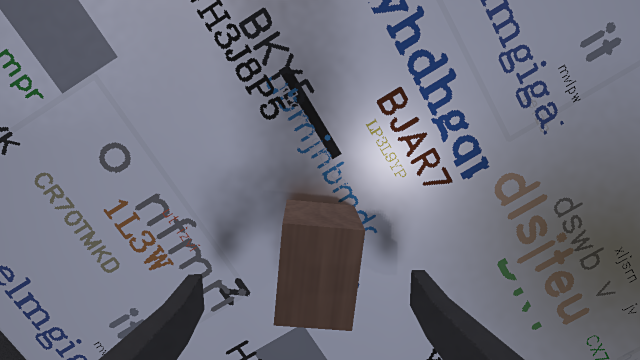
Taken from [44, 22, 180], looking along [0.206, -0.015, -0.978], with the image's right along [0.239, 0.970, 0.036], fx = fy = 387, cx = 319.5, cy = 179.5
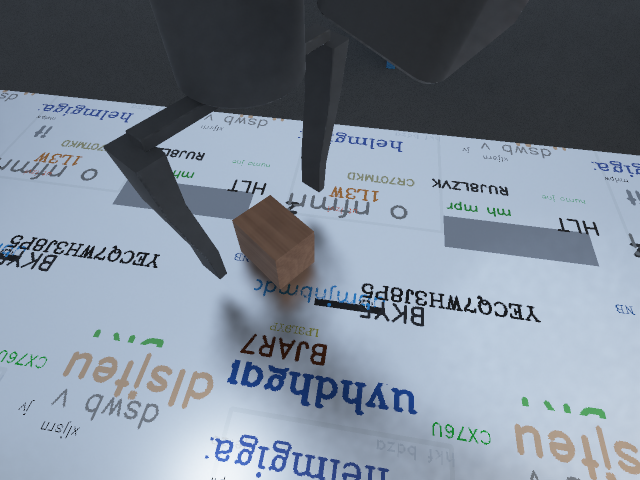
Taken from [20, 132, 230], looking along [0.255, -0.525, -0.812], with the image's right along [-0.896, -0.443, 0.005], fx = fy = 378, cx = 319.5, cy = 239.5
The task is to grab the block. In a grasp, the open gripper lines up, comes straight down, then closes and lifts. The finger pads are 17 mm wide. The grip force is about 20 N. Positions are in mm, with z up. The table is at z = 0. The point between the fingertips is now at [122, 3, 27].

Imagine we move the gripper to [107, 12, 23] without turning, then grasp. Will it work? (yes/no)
yes
